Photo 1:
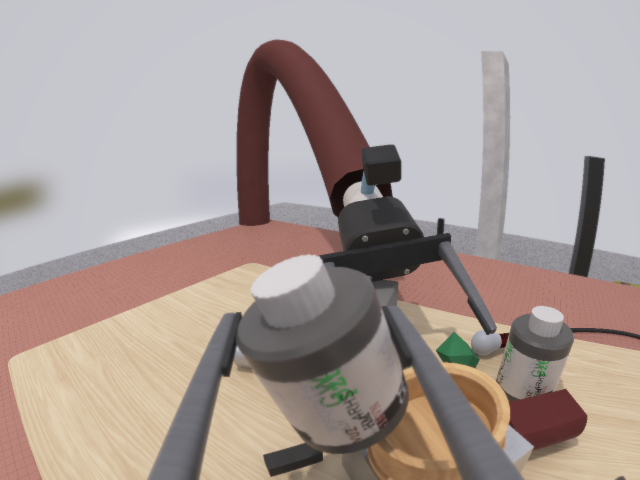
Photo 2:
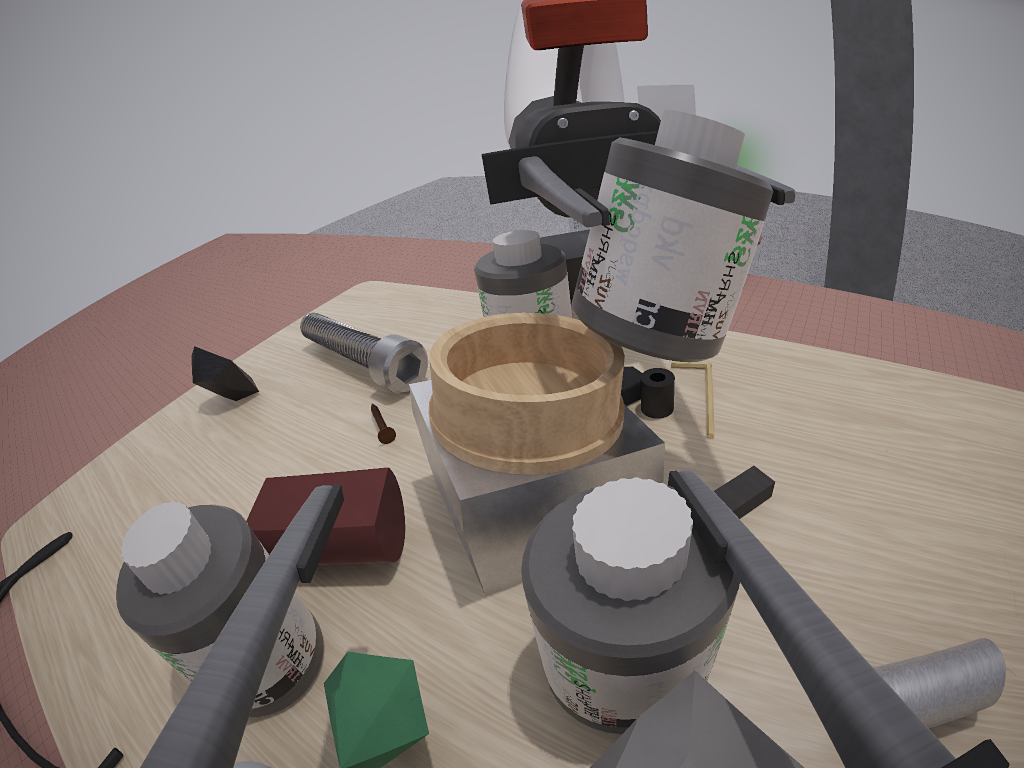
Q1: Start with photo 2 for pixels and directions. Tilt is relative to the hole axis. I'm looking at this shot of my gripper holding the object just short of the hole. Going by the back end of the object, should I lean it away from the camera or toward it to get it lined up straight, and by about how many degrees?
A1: Toward the camera, 4°

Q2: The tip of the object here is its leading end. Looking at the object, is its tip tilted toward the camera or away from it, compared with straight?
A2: toward

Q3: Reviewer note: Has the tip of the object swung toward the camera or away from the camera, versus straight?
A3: The tip has swung 4° toward the camera.

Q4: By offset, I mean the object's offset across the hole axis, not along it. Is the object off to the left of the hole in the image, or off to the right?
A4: It's off to the right.

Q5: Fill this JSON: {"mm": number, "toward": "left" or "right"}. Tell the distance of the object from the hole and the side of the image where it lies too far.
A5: {"mm": 39, "toward": "right"}

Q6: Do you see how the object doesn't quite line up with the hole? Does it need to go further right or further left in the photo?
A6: It needs to go further left.

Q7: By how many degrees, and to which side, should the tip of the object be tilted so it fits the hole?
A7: 11° to the right
